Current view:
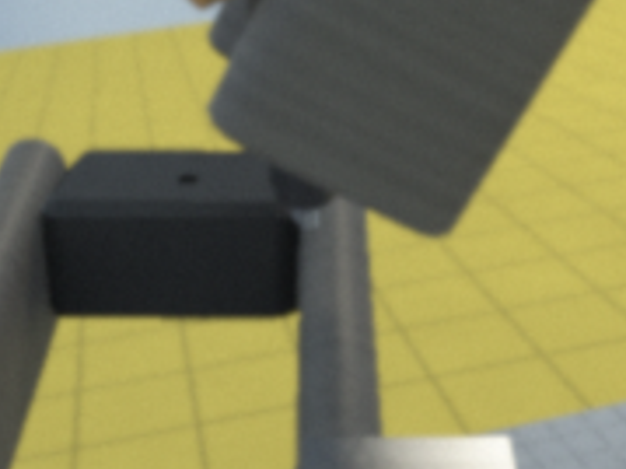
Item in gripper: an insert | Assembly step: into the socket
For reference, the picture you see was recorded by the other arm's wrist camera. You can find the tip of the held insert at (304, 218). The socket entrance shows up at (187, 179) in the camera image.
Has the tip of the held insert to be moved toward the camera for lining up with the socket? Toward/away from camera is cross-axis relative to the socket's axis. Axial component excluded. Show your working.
Tip at (304, 218), socket at (187, 179)
Gap along the axis ≈ 1.1 mm
Pushed straight in, it lands at (304, 227)
Its miss has a component of 50.1 px toward the camera
Scale that way ≈ 2.64 px/mm
Offset = 50.1 / 2.64 = 19.0 mm
=> No
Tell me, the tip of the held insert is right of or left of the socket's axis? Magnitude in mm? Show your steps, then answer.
Tip at (304, 218), socket at (187, 179)
Gap along the axis ≈ 1.1 mm
Pushed straight in, it lands at (304, 227)
Its miss has a component of 115.0 px right
Scale that way ≈ 7.9 px/mm
Offset = 115.0 / 7.9 = 14.6 mm
=> Right, 14.6 mm
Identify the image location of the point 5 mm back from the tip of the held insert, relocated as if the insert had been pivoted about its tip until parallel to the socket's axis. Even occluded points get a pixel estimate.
(304, 178)
